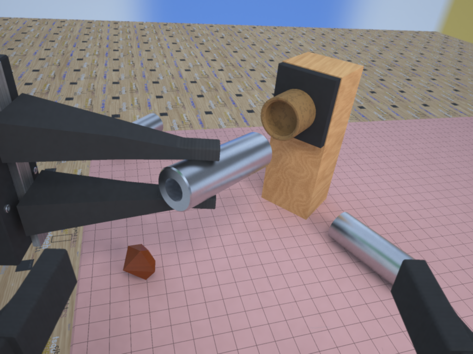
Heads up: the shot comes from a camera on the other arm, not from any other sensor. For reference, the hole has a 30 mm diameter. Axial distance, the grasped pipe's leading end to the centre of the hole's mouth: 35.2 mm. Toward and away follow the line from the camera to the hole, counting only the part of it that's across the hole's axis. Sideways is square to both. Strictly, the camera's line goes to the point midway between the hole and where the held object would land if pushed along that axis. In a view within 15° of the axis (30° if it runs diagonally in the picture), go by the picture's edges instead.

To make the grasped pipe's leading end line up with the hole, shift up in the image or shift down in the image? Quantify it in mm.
up, 11.4 mm
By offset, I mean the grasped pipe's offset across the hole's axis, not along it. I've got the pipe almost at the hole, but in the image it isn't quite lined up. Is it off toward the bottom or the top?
bottom
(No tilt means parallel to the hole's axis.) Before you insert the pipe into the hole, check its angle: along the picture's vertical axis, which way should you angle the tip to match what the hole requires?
Up
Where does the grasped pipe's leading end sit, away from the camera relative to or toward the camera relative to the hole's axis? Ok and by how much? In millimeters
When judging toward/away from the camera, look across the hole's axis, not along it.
away, 8.2 mm
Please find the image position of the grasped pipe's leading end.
(256, 150)
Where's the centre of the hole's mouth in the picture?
(279, 119)
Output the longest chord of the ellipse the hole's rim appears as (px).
36 px
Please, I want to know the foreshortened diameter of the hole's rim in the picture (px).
30 px
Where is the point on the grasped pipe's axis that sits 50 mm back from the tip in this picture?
(213, 171)
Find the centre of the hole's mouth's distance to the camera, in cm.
29.9 cm
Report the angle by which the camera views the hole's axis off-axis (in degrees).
36°
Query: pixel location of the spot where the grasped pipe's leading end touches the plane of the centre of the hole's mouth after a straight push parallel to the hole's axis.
(279, 135)
